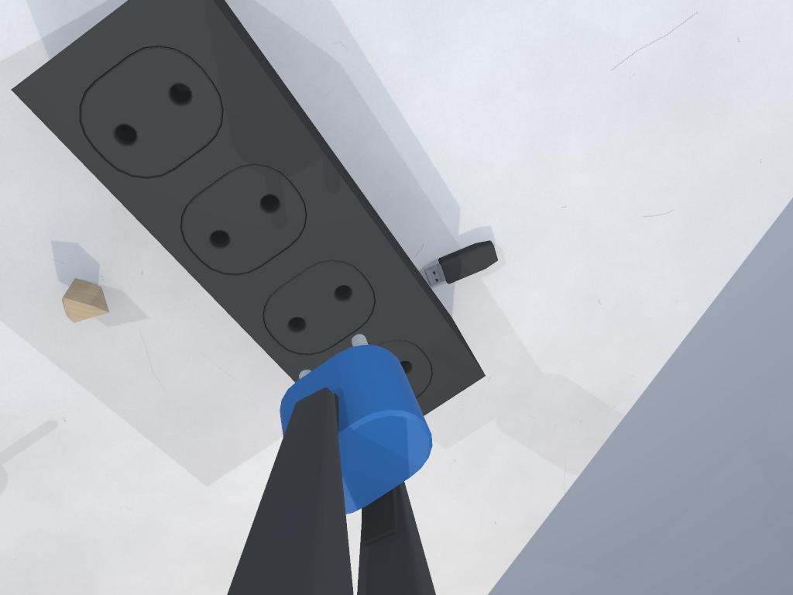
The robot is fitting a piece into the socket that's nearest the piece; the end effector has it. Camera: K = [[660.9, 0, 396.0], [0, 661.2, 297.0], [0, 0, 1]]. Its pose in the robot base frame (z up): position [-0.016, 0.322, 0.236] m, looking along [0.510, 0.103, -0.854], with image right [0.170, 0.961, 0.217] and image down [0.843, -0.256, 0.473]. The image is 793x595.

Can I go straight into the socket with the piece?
Yes. It's lined up and straight, so push it straight in.
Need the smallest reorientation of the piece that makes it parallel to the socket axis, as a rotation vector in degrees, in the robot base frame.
[1, 0, 0]
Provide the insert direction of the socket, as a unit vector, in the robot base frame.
[0.00, 0.00, -1.00]
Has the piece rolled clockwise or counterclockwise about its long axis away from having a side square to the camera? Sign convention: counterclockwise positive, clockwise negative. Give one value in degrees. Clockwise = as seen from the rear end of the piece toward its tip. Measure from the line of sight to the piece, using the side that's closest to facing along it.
22
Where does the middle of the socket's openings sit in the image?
(320, 309)
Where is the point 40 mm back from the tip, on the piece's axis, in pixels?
(356, 445)
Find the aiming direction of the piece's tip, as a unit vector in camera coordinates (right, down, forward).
[-0.23, -0.47, 0.85]
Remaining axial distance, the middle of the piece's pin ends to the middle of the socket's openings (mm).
29 mm
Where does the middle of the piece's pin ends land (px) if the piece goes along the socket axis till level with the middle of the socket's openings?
(320, 309)
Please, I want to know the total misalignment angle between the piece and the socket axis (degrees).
1 degree
